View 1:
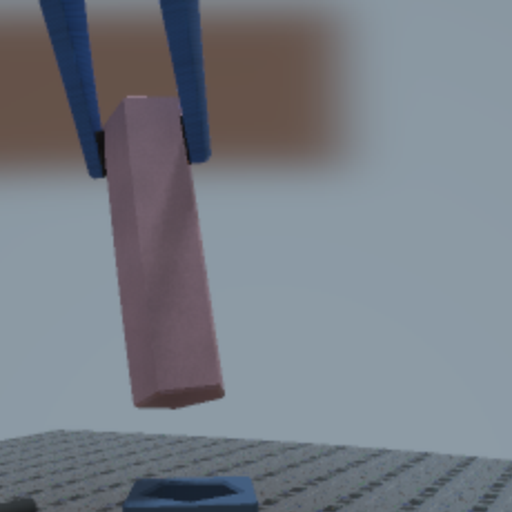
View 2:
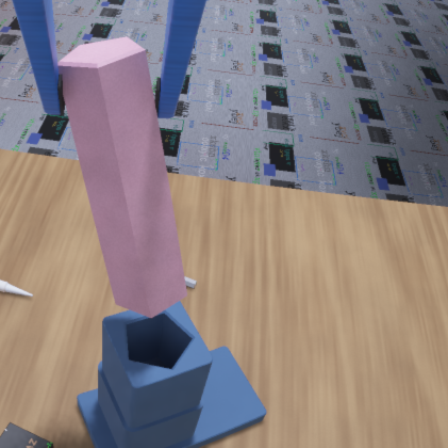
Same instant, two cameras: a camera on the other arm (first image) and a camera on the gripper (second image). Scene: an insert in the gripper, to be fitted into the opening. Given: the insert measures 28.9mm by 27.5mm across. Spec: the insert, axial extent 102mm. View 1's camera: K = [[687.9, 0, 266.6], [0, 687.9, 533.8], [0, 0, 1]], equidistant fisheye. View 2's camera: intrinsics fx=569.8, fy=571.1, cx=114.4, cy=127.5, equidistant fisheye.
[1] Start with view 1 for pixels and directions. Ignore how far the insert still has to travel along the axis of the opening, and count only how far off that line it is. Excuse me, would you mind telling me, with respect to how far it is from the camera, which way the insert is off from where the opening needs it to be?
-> Too far from the camera
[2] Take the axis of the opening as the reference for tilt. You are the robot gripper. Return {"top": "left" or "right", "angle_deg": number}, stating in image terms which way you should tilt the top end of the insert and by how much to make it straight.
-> {"top": "right", "angle_deg": 7}
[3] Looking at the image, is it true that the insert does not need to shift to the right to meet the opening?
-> No
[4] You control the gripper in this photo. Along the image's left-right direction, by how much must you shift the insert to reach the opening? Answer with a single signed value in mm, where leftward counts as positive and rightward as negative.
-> -1.8 mm
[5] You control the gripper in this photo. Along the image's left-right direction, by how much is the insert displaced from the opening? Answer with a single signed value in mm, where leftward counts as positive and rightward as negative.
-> +1.8 mm
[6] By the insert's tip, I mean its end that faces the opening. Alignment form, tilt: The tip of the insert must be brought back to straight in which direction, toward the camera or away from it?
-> The tip must be brought back 15° away from the camera.
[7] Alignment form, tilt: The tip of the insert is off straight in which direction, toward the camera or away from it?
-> The tip is off straight by 15° toward the camera.
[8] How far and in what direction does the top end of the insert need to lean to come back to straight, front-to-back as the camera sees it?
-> 15° toward the camera
